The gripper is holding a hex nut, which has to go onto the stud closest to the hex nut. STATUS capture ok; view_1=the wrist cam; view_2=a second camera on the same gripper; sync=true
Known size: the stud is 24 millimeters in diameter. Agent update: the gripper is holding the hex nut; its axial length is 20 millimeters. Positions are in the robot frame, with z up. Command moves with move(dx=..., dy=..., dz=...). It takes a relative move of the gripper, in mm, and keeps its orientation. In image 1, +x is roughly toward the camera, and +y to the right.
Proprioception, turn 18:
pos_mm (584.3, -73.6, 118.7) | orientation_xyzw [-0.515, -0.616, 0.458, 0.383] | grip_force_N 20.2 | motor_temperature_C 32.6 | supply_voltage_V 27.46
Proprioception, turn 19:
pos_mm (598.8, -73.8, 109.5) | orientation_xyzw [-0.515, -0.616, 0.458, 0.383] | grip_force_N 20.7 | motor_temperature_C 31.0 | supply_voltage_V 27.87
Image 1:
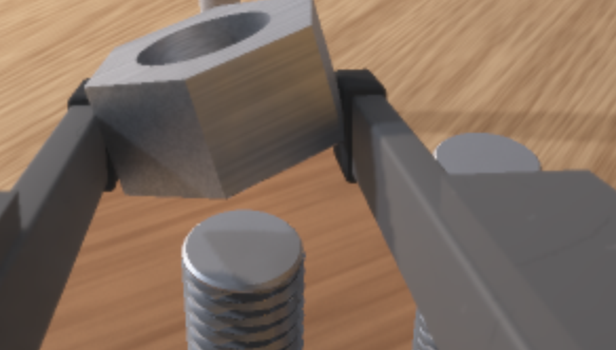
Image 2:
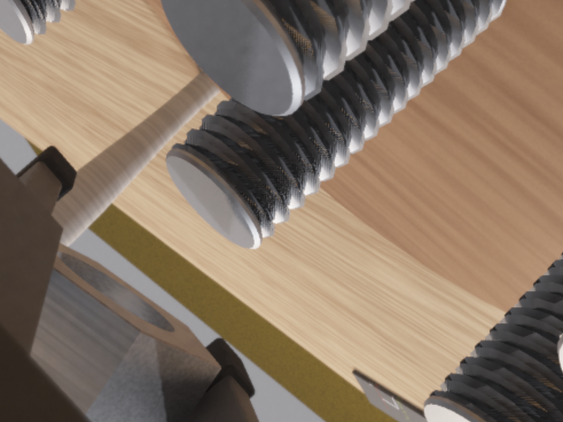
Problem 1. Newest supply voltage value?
27.87 V

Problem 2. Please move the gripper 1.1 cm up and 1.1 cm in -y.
move(dx=0.0, dy=-11.0, dz=11.0)
